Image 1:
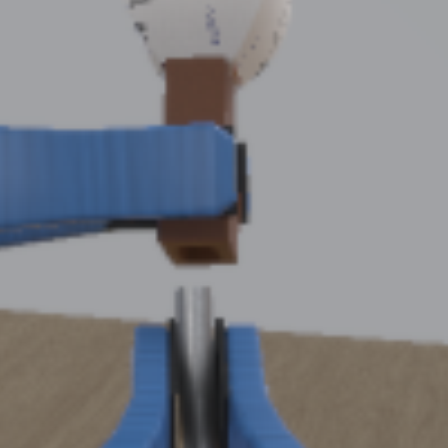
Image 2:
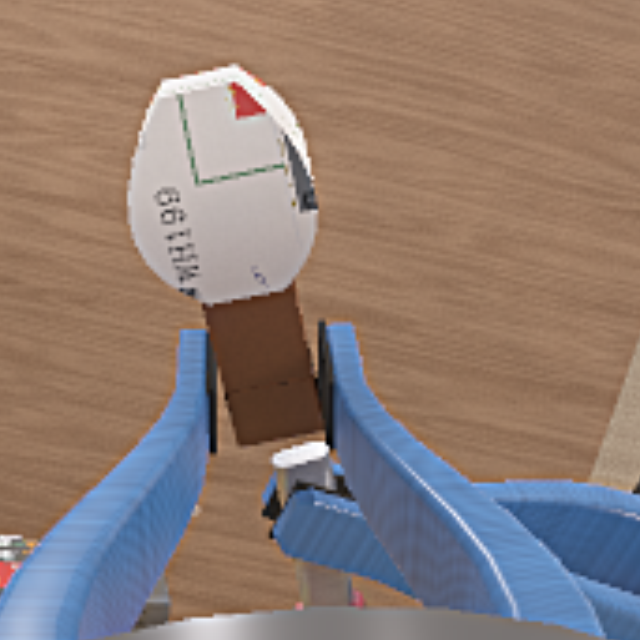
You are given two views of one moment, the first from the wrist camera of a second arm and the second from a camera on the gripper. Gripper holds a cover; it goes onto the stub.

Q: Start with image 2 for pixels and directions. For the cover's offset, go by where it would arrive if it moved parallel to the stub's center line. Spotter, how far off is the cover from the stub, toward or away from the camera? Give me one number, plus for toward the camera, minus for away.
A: -1 mm
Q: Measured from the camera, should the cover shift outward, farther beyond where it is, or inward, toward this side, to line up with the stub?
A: Inward
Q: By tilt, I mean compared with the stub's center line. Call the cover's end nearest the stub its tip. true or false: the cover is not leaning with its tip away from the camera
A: true
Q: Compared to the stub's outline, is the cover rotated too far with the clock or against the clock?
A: with
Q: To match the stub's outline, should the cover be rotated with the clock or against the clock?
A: against
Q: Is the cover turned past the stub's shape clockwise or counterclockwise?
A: clockwise
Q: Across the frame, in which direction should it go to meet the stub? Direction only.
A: right
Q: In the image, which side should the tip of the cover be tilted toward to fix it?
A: Left
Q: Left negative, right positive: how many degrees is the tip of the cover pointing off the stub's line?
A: 2°
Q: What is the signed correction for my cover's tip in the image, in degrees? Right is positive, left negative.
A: -2°
